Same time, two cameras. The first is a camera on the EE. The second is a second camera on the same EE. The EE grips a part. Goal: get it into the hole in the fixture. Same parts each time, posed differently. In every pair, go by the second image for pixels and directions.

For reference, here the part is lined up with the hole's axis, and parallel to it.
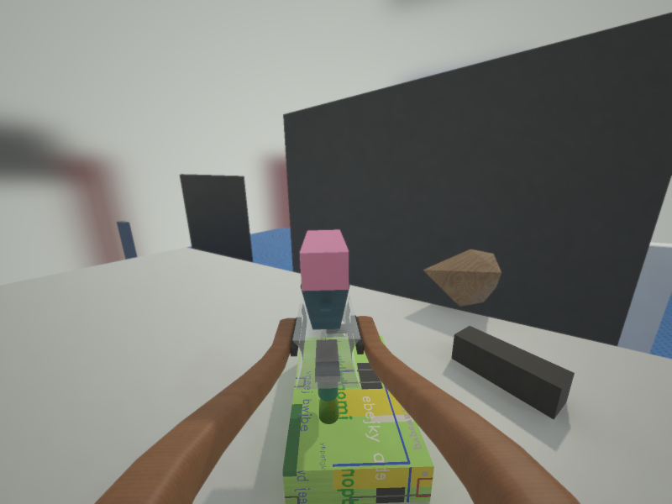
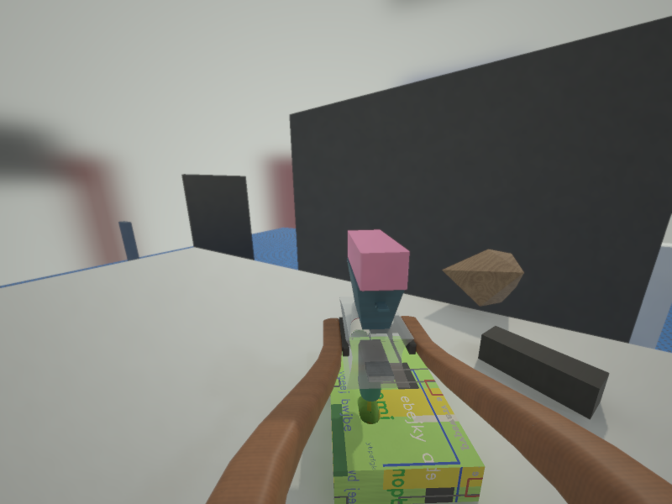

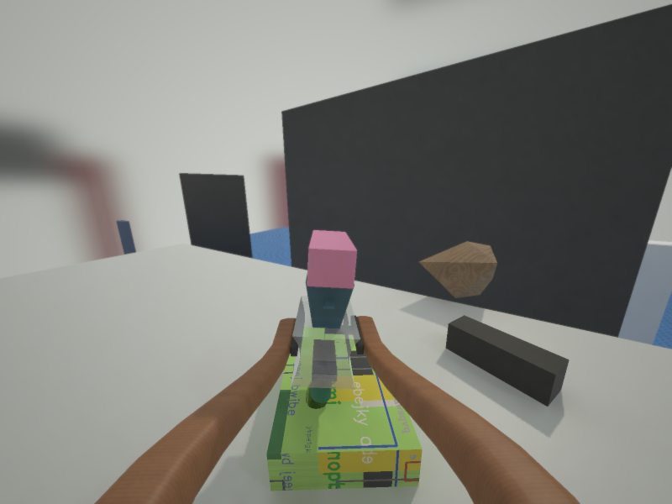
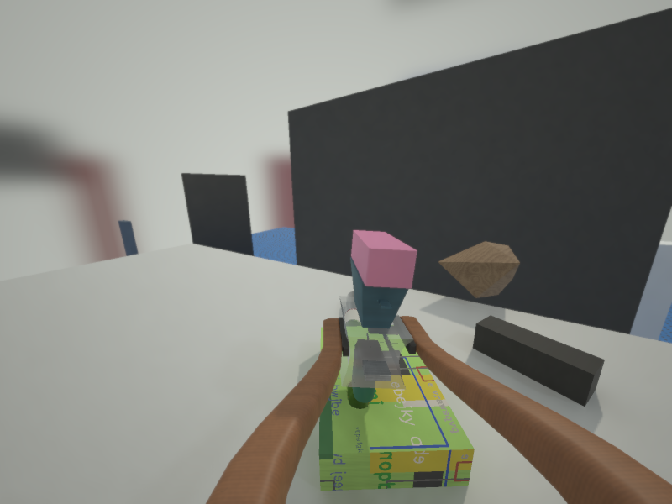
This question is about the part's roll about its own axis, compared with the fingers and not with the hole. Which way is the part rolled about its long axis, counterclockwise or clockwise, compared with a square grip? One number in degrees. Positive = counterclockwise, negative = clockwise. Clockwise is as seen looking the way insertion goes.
0.1
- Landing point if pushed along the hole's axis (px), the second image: (362, 394)

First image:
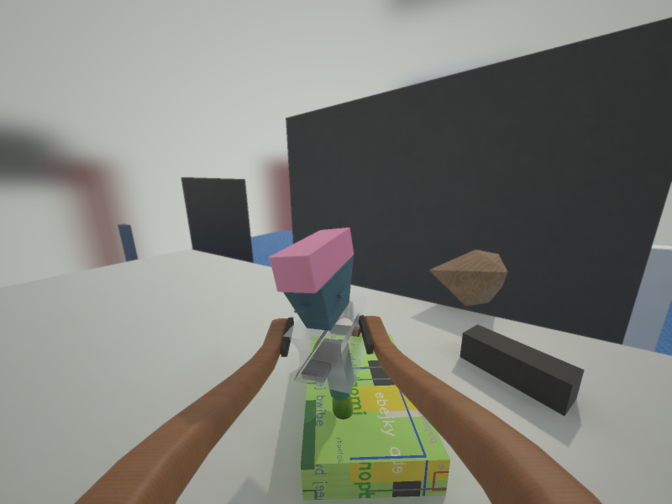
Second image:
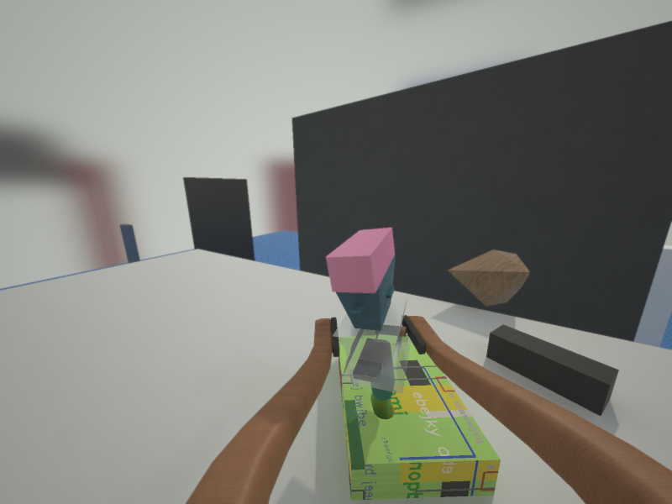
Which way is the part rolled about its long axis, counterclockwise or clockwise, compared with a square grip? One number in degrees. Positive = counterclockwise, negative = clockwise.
-25.1
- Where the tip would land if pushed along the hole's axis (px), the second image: (383, 406)

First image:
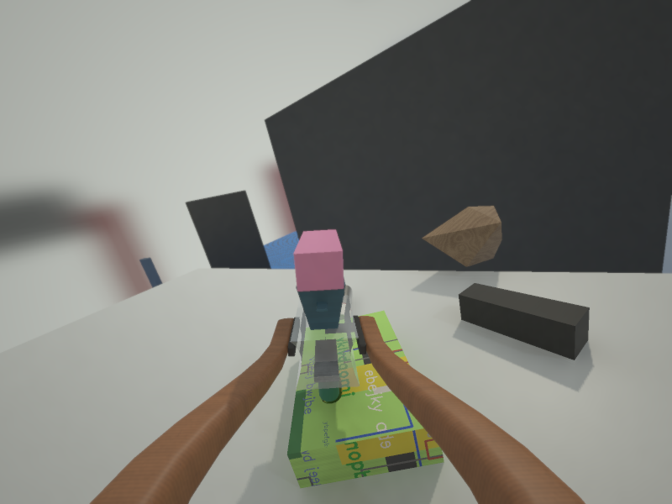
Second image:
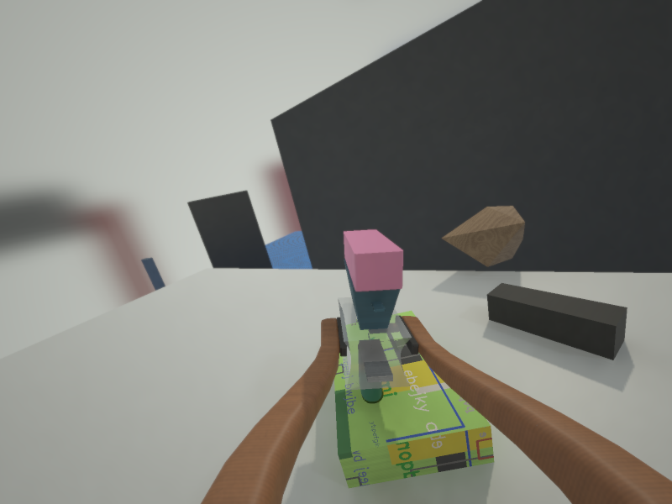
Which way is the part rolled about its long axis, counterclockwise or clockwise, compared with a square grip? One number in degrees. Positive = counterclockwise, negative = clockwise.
0.0
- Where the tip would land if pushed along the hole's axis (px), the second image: (370, 391)
